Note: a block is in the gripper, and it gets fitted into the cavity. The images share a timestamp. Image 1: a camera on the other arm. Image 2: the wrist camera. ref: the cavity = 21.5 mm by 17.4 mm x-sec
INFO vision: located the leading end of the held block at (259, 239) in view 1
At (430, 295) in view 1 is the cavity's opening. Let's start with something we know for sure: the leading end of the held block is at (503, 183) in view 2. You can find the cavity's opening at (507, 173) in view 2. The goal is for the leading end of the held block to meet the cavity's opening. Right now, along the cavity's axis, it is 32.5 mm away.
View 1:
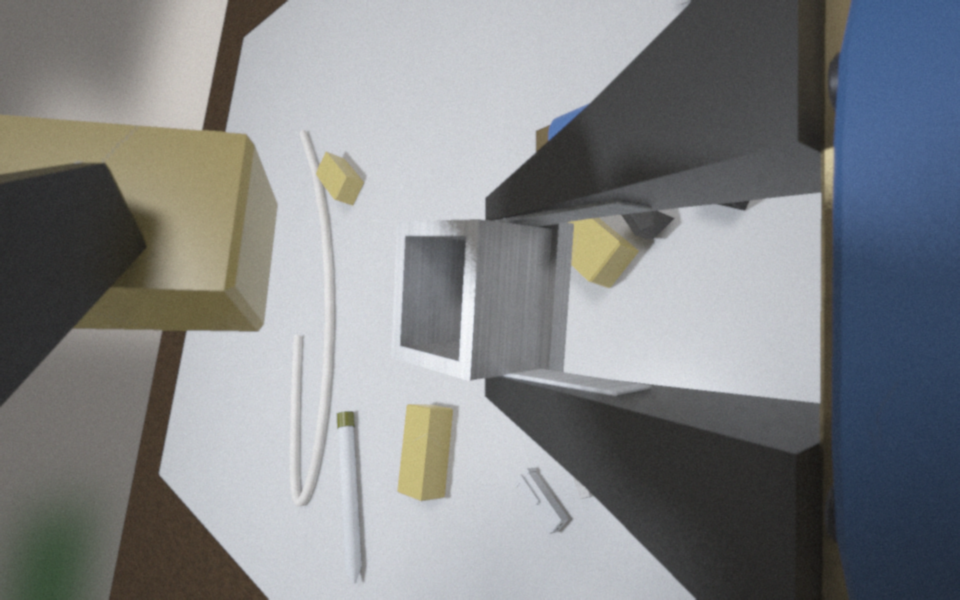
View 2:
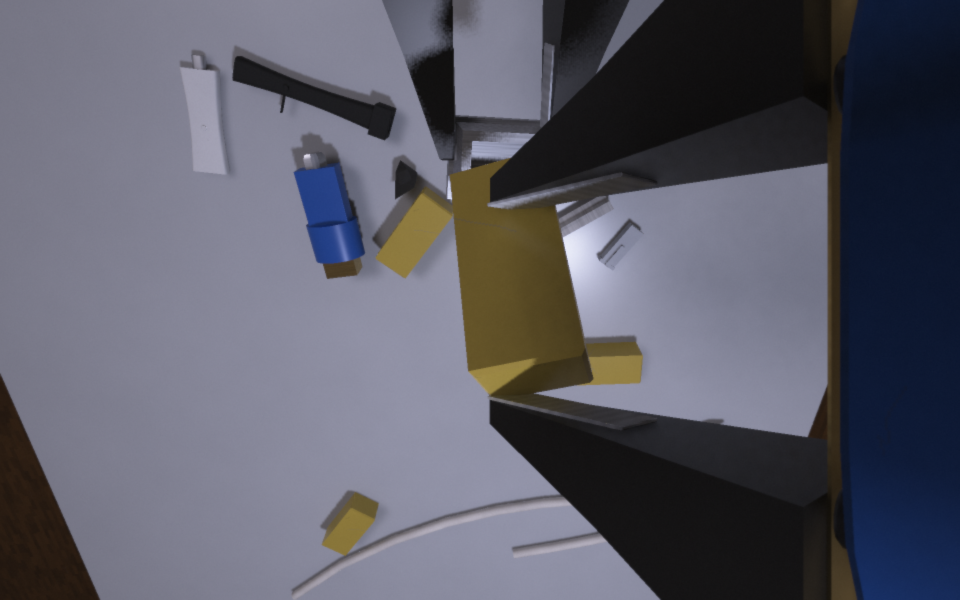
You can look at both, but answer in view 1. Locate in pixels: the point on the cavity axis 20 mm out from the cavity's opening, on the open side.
(329, 295)

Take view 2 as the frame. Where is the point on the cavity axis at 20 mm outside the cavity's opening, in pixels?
(522, 190)

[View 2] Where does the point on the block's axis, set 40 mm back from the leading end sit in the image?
(529, 343)

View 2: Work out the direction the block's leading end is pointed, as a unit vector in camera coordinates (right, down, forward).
[-0.10, -0.87, 0.49]

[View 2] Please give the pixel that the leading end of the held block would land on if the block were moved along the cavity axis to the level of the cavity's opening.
(481, 157)

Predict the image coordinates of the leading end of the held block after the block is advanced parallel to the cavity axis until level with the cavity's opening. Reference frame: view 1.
(448, 252)

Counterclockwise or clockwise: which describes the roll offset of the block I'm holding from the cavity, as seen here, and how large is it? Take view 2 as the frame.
Counterclockwise, 24°.

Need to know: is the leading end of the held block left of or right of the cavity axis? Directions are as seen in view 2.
Left

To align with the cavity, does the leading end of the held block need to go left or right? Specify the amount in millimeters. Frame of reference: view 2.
Right, 7.5 mm

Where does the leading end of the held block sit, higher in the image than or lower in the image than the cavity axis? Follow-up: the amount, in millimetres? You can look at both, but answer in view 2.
Higher, 4.8 mm

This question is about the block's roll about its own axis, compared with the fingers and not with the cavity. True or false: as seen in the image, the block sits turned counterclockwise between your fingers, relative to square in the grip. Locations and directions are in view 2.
True

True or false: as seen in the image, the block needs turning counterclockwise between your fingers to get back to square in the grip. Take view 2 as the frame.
False

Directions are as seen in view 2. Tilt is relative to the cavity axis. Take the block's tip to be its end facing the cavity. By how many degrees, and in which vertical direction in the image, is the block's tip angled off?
35° up

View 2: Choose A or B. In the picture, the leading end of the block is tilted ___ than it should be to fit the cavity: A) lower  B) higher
B

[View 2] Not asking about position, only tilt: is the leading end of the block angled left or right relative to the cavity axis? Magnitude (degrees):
Right, 1°

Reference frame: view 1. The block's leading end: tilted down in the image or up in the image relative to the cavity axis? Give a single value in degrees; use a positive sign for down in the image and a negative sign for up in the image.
0
